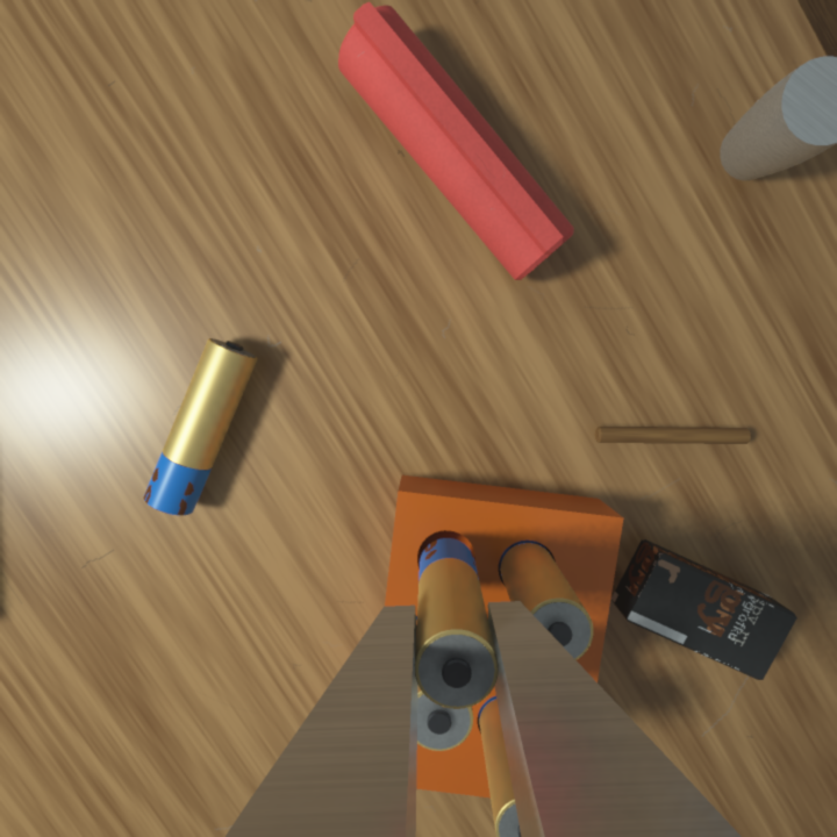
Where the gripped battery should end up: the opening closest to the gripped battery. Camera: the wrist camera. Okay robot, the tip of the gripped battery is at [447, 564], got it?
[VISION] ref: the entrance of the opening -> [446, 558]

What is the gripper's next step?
It's lined up and straight, so push it straight in.
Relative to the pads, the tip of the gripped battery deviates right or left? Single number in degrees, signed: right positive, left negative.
0
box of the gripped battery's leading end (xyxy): [419, 537, 474, 590]
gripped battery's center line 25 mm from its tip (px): [450, 606]
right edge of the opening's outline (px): [475, 555]
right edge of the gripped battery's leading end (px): [474, 561]
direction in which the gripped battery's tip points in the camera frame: [0.02, -0.10, 1.00]
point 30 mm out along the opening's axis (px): [451, 608]
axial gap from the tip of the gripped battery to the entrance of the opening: 4.1 mm
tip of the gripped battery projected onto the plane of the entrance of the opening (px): [446, 558]
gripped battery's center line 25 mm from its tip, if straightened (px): [451, 606]
